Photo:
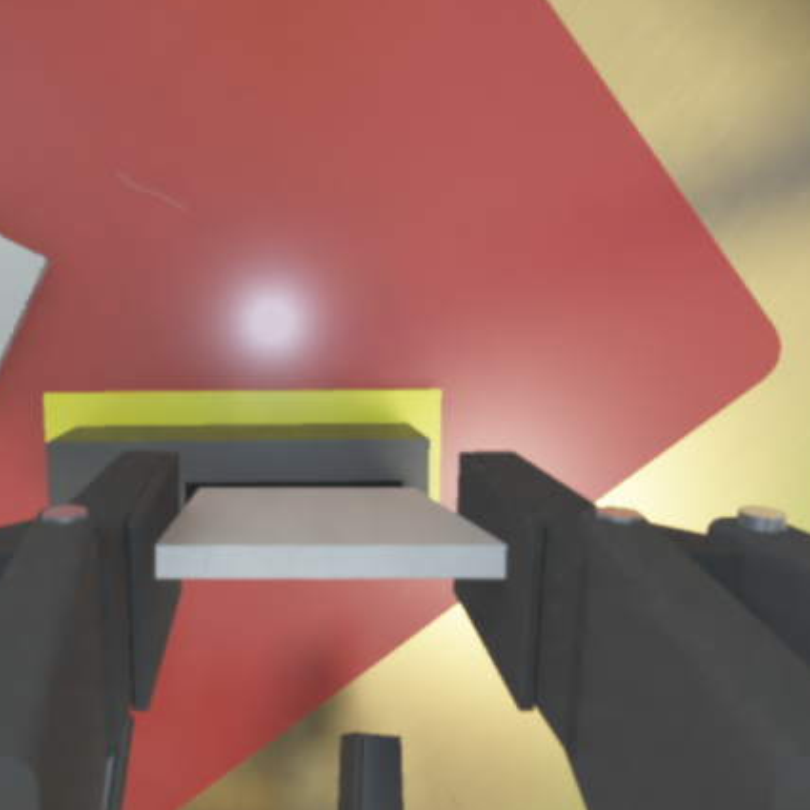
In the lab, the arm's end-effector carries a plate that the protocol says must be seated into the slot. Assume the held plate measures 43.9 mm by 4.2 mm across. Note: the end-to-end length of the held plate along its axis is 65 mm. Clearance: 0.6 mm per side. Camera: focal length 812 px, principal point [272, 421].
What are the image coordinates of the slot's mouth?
[293, 493]
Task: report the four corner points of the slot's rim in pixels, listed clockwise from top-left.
[184, 482], [402, 480], [402, 505], [185, 507]
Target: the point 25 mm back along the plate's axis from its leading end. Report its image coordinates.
[313, 515]
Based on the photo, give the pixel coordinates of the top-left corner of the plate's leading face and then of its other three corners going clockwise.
[200, 487], [414, 487], [414, 507], [200, 507]
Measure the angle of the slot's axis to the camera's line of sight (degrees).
12
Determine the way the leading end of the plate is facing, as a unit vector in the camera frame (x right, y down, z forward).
[0.00, -0.03, 1.00]
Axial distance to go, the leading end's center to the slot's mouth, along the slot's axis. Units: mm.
Unclear from nearly end-on: about 0 to 14 mm. A look from the side would settle it.
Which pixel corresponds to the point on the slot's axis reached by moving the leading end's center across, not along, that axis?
[294, 495]
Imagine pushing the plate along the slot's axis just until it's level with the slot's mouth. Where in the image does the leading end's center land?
[307, 495]
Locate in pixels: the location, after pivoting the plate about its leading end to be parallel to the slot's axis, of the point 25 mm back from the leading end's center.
[313, 528]
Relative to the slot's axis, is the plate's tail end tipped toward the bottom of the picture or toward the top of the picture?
Up
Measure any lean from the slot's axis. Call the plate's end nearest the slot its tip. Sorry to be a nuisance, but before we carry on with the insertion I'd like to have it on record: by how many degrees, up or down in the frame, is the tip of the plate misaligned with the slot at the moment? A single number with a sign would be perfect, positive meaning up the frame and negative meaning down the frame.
-5°
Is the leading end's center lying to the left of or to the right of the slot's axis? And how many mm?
2.7 mm right
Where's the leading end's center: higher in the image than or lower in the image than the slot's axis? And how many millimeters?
0.4 mm lower
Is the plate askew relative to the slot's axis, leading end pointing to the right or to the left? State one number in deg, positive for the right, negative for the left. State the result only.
0
